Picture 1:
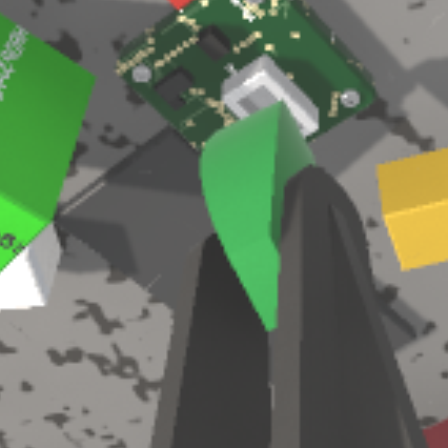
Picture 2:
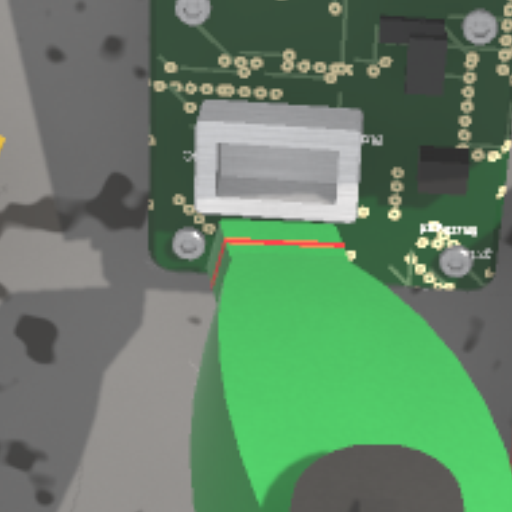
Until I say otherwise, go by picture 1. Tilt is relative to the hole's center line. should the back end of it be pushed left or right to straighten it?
right
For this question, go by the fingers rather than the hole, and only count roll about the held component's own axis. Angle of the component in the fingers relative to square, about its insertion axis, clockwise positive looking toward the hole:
+14°
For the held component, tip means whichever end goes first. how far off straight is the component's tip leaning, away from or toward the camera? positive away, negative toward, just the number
+20°
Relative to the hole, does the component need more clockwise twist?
No.
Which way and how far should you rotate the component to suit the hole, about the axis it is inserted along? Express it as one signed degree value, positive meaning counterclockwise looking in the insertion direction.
+11°
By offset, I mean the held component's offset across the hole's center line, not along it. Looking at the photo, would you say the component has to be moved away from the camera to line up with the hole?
Yes
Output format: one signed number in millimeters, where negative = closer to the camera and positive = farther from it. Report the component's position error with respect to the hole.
-2.6
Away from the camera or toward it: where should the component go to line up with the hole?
Away from it
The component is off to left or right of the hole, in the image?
Right
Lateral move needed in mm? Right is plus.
-3.0 mm
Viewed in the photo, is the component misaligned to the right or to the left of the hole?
Right
